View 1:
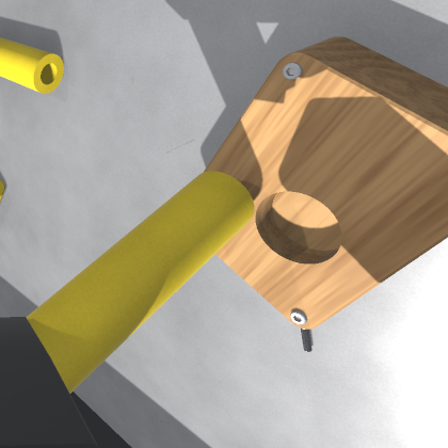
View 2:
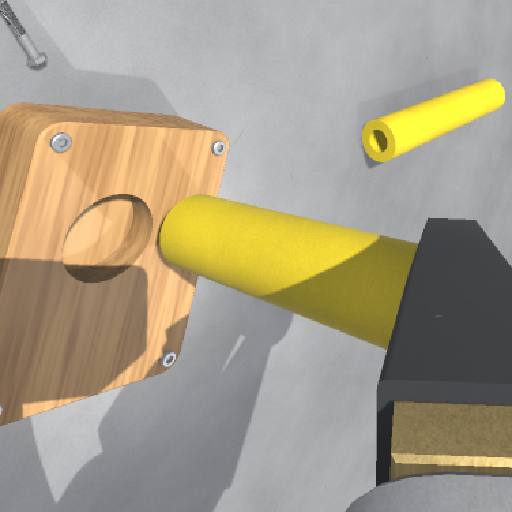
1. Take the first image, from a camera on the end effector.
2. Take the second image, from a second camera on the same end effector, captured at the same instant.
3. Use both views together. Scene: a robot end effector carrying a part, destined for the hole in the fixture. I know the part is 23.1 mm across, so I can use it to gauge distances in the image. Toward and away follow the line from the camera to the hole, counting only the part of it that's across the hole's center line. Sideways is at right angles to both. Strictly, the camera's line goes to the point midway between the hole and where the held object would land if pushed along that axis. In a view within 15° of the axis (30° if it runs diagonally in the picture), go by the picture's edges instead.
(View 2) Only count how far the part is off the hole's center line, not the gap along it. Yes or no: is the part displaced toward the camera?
No
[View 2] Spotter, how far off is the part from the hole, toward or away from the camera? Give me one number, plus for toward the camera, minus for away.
-18.1 mm
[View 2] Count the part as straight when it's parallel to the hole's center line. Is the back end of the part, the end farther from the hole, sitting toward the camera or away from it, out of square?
Toward the camera
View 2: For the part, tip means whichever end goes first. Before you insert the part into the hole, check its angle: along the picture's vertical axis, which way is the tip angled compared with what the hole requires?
Down
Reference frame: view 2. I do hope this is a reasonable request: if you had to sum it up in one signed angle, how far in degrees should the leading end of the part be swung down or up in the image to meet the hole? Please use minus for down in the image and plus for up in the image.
+5°
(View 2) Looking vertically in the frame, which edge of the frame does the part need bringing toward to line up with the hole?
The bottom edge
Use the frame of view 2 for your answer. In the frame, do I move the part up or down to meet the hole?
down
